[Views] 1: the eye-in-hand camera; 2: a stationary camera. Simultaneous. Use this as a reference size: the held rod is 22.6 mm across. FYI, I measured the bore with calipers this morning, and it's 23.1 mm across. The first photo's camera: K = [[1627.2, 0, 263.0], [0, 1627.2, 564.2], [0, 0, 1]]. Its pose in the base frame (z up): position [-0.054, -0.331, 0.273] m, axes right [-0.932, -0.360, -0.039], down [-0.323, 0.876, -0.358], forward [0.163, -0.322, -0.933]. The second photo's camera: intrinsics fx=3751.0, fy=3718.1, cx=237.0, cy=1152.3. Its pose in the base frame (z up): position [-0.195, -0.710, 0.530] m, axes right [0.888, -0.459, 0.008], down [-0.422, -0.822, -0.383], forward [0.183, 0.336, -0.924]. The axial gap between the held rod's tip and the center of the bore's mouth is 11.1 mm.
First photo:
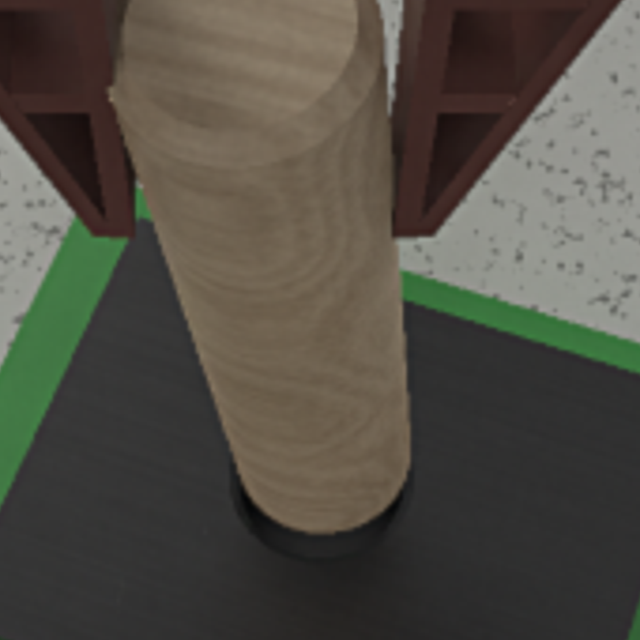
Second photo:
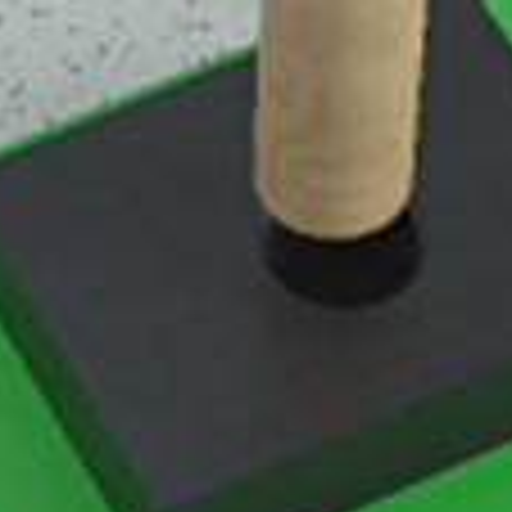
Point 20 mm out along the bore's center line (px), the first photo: (320, 411)
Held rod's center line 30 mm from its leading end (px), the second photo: (340, 38)
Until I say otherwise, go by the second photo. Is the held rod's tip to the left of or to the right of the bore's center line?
Left
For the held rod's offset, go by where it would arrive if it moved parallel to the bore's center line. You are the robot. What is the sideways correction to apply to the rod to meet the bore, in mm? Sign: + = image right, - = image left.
+2.0 mm
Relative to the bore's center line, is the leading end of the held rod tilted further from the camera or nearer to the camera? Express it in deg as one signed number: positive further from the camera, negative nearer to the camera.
-5
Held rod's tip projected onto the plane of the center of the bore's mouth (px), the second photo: (330, 232)
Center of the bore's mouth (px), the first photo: (321, 476)
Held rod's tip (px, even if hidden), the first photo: (325, 456)
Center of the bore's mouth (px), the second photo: (342, 238)
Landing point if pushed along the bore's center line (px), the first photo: (325, 490)
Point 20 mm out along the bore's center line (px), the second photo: (347, 154)
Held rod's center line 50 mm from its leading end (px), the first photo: (289, 276)
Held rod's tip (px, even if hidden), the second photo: (332, 186)
